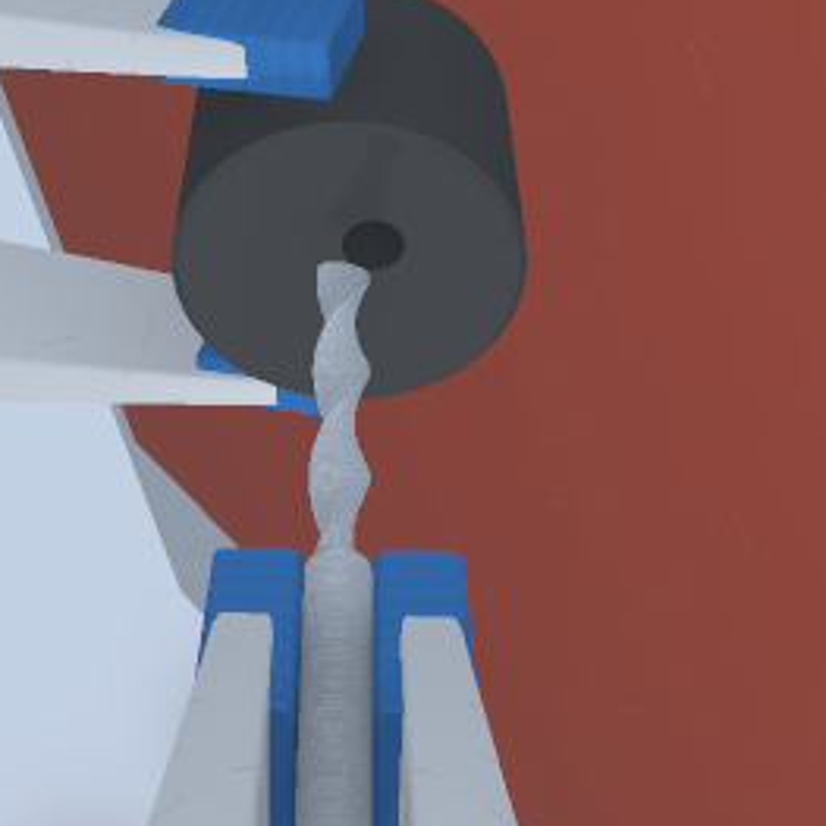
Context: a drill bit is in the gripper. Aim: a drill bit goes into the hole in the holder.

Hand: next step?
Move the drill bit 4 mm right and 1 mm closer to the camera. Then slide it straight in.
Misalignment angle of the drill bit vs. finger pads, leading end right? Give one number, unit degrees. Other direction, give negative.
0
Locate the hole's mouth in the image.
(373, 245)
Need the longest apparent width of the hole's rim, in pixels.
63
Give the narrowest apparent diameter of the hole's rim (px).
49
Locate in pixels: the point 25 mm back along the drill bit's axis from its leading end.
(341, 417)
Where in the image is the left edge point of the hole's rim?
(342, 245)
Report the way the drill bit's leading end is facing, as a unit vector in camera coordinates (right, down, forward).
[0.01, -0.62, 0.79]
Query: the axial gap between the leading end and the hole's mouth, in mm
5
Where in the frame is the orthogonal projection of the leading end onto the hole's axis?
(373, 268)
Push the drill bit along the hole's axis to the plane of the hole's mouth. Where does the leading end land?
(344, 248)
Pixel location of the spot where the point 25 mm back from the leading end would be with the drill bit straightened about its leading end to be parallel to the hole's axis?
(341, 417)
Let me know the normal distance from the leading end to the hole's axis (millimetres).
4
